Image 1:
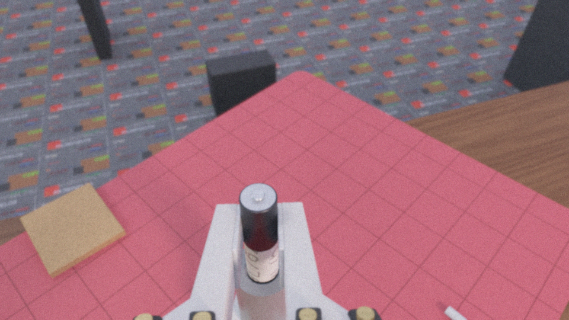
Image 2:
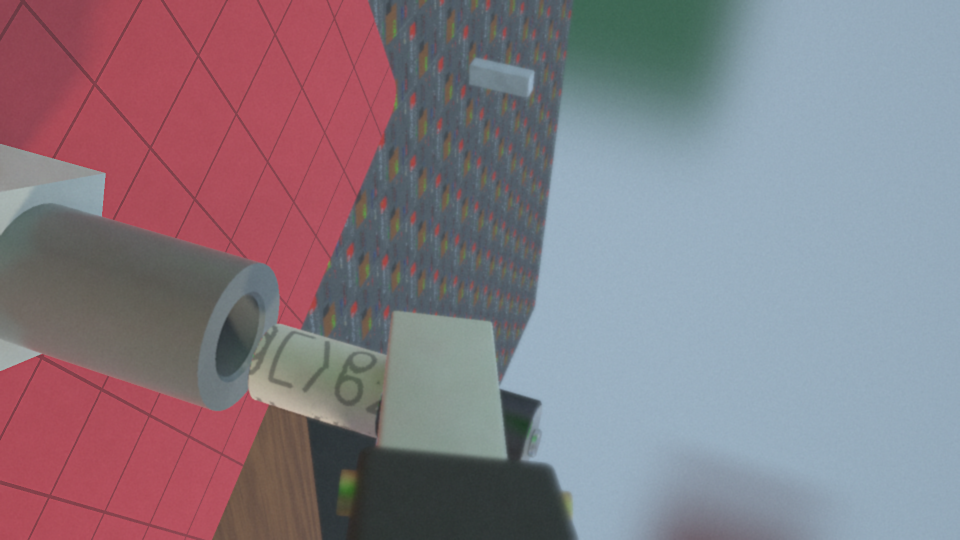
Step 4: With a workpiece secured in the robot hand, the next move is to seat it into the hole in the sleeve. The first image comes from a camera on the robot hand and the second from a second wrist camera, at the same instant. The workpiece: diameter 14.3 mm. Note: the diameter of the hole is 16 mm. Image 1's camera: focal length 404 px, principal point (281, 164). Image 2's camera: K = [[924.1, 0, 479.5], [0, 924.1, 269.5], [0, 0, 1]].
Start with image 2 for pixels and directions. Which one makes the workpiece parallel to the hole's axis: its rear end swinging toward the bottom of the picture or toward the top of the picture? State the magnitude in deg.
0°
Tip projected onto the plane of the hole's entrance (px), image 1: (263, 276)
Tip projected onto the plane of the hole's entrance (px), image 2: (228, 349)
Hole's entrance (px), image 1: (262, 267)
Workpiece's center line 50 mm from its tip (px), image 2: (531, 441)
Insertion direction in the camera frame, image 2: [-0.94, -0.26, 0.21]
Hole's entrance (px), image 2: (241, 337)
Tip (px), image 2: (266, 361)
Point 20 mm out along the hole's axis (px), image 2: (338, 367)
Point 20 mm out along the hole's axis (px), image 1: (261, 244)
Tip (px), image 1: (262, 267)
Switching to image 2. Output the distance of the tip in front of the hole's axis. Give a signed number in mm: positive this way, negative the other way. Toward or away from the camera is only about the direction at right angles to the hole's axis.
3.5
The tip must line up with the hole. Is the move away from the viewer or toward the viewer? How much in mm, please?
Away, 3.5 mm
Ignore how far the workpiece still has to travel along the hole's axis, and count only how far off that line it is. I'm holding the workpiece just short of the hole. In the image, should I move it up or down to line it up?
up
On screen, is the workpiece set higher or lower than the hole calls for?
lower
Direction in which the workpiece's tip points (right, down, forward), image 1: [0.00, 0.70, 0.71]
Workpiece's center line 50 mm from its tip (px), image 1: (258, 196)
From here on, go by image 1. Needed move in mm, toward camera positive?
-4.5 mm
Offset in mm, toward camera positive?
4.5 mm
